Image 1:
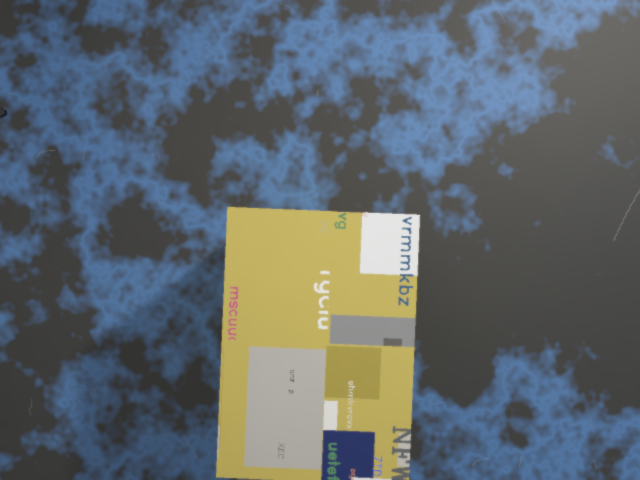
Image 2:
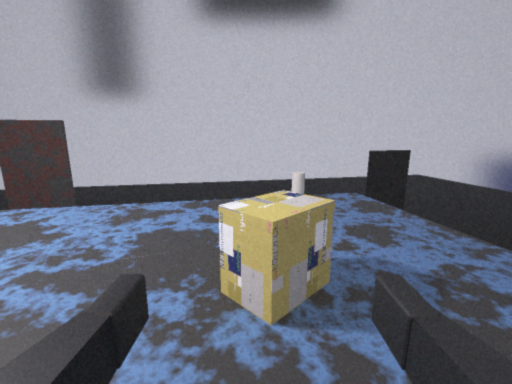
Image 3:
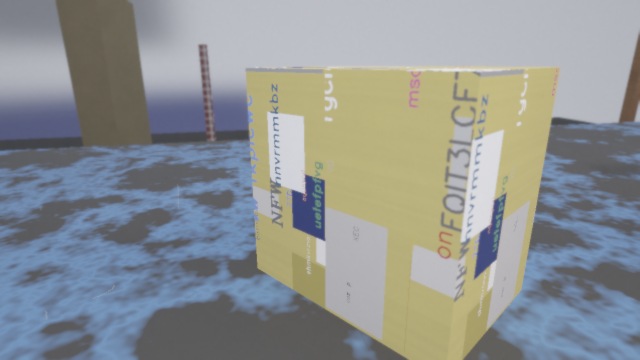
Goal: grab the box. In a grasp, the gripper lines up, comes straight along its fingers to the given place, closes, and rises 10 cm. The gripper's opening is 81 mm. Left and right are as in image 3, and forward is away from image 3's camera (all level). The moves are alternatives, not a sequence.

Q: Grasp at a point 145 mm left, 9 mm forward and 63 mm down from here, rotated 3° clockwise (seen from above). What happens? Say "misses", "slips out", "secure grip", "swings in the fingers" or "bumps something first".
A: slips out

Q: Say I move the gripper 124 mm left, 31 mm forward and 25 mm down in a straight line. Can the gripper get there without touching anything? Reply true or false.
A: true

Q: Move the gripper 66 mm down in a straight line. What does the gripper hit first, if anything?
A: Nothing
